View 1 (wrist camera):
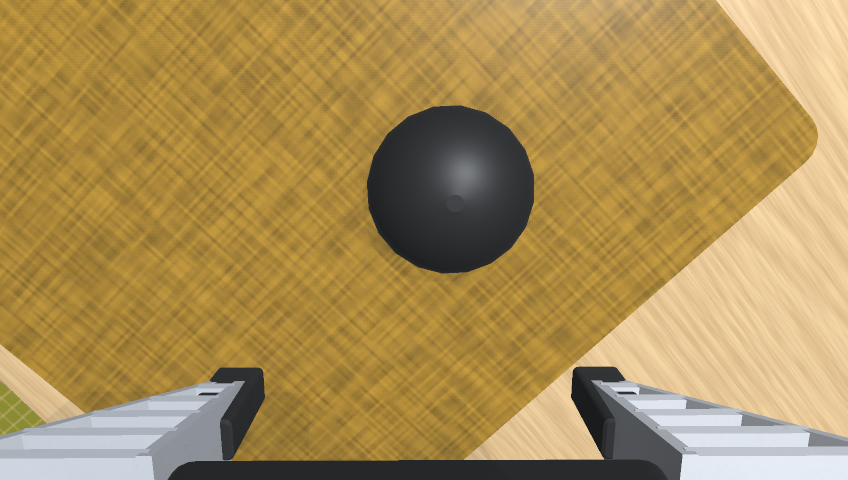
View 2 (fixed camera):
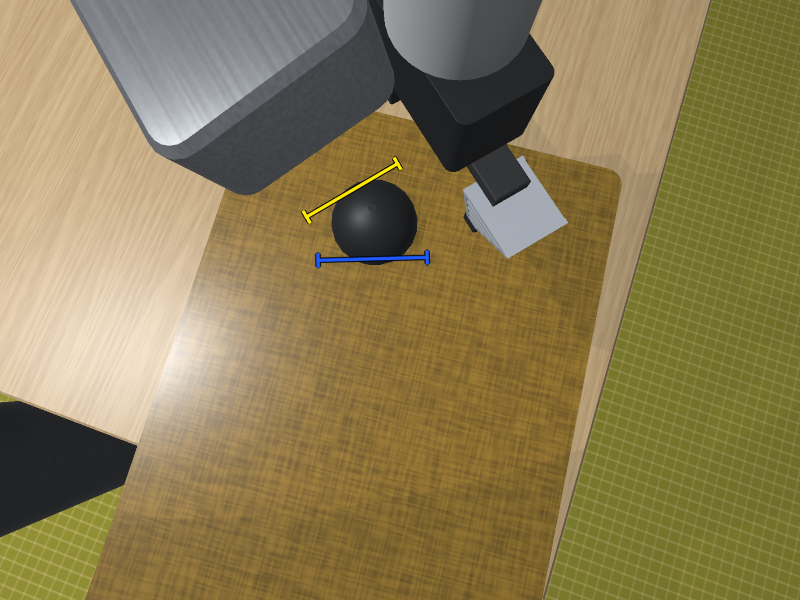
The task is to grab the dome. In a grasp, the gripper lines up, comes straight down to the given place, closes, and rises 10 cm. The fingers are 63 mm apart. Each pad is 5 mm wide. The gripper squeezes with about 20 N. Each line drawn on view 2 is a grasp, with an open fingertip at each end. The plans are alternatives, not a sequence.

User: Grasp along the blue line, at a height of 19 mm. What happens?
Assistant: The fingers miss it, and close on air.

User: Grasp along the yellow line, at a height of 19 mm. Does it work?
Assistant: No
